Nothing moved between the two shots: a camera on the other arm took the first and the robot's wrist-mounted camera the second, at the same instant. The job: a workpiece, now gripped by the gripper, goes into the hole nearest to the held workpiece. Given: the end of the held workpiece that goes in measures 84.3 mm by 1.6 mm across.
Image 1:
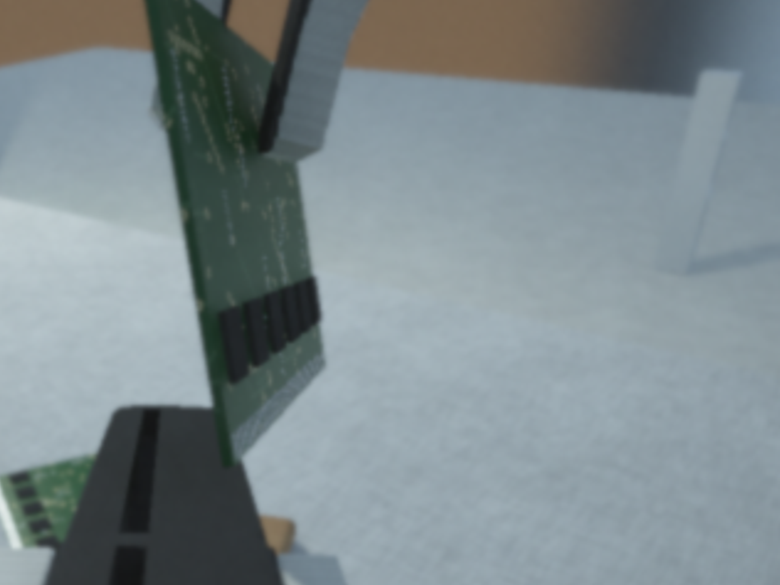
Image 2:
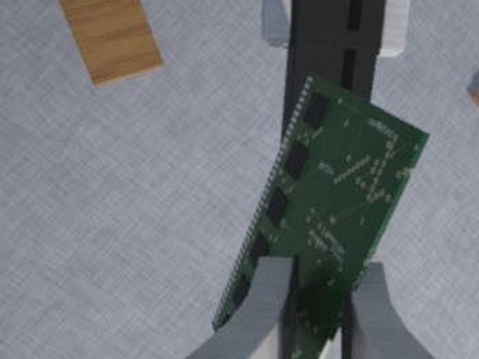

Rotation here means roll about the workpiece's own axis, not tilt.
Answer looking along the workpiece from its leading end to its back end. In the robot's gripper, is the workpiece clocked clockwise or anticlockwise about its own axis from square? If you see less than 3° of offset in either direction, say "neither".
anticlockwise
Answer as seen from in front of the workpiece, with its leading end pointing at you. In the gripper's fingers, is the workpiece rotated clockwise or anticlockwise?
anticlockwise
